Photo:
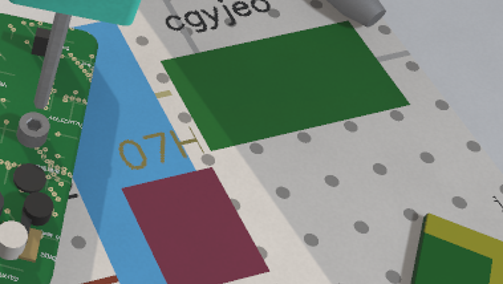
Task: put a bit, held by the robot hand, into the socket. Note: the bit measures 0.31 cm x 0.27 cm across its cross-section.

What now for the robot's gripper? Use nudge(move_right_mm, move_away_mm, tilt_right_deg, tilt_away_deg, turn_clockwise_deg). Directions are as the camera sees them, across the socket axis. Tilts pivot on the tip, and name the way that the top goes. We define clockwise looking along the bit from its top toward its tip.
nudge(-0.1, 0.9, 0, 10, 1)
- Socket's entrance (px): (34, 124)
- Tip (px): (40, 103)
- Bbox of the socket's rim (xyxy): [27, 118, 41, 130]
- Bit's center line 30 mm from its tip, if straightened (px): (63, 13)
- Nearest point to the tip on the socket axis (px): (40, 100)
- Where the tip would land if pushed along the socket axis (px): (34, 127)
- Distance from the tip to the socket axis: 0.9 mm
